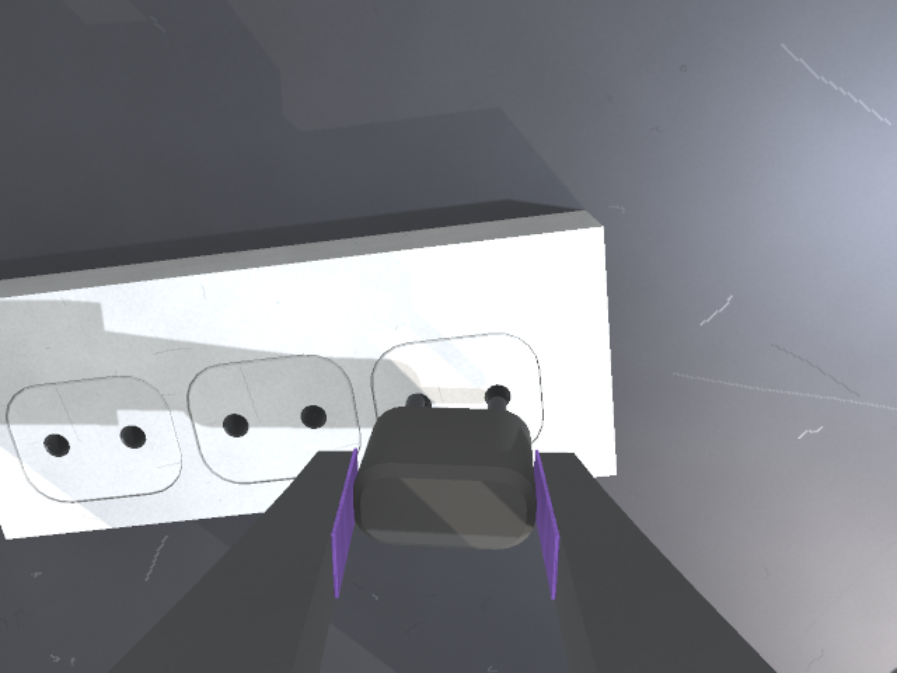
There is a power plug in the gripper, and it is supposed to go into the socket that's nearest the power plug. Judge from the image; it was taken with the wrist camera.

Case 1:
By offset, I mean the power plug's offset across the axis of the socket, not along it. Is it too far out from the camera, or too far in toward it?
Too far in toward the camera, 1.2 mm.
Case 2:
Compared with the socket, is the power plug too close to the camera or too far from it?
Too close
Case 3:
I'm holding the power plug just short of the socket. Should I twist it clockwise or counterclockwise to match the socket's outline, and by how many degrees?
Counterclockwise, 7 degrees.
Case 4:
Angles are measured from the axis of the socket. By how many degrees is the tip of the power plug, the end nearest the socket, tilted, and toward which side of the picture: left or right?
4° to the right
